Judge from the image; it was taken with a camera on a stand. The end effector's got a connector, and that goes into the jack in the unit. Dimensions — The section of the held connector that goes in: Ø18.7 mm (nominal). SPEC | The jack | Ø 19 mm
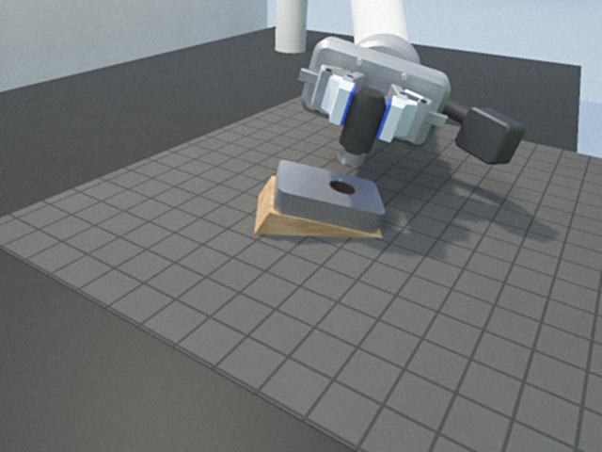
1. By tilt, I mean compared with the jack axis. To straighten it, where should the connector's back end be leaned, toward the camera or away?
It should be leaned away from the camera.
